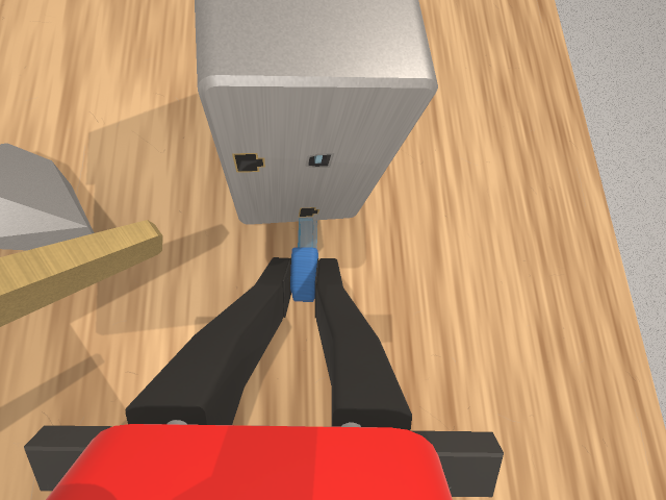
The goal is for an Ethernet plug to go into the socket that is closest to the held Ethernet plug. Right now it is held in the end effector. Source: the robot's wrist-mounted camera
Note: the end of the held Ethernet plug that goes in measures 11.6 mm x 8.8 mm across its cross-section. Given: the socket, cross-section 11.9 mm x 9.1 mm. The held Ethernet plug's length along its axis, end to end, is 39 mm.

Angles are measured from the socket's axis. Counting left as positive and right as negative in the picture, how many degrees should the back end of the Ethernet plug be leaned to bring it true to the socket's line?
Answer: -8°
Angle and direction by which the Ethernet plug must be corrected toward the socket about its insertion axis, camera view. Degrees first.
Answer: 9° clockwise
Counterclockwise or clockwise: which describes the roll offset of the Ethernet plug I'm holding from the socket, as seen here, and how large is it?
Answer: Counterclockwise, 9°.
